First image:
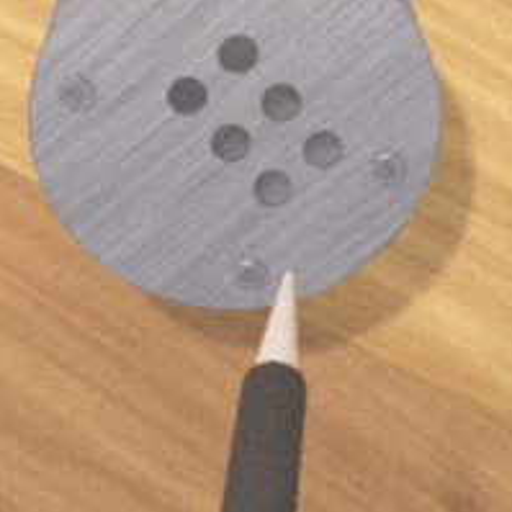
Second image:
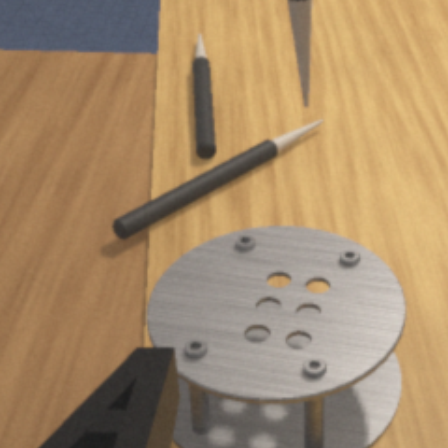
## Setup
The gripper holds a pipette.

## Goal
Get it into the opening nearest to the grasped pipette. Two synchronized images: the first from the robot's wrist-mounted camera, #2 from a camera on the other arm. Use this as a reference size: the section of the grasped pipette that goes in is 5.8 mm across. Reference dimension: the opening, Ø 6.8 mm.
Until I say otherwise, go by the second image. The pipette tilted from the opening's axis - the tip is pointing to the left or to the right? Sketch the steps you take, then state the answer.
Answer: Tip at (306, 106)
20 mm back along its center line: (301, 27)
If it were straight, that would be at (306, 29)
The difference has a component of 5.0 px to the left
At about 4.44 px/mm, that's 5.0 / 4.44 = 1.1 mm
Its tail end leans asin(1.1 / 20) = 3° that way, so its tip points to the right
Answer: right
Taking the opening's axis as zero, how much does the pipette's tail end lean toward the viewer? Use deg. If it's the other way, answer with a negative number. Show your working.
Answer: Tip at (306, 106)
20 mm back along its center line: (301, 27)
If it were straight, that would be at (306, 29)
The difference has a component of 3.1 px away from the viewer
At about 1.96 px/mm, that's 3.1 / 1.96 = 1.6 mm
Its tail end leans asin(1.6 / 20) = 5° that way, so its tip points toward the viewer
Answer: -5
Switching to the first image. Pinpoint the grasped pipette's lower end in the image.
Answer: (289, 275)
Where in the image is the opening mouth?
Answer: (281, 102)
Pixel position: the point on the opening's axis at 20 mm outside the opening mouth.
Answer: (285, 149)
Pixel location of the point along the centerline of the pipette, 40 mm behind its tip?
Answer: (266, 447)
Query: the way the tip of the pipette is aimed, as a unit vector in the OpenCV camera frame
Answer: [0.10, -0.47, 0.88]
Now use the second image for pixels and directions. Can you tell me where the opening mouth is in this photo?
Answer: (308, 311)
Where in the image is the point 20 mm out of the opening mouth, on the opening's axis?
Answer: (308, 251)
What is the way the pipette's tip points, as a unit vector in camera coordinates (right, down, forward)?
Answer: [0.03, 0.90, 0.44]
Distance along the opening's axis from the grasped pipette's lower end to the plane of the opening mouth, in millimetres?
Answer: 62.4 mm
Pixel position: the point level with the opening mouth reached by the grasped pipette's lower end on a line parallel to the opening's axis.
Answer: (306, 309)
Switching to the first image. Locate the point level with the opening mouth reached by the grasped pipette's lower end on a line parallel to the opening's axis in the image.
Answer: (274, 102)
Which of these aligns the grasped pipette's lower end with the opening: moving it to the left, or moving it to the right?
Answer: right
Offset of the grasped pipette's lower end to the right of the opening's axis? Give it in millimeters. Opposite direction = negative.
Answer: -1.1
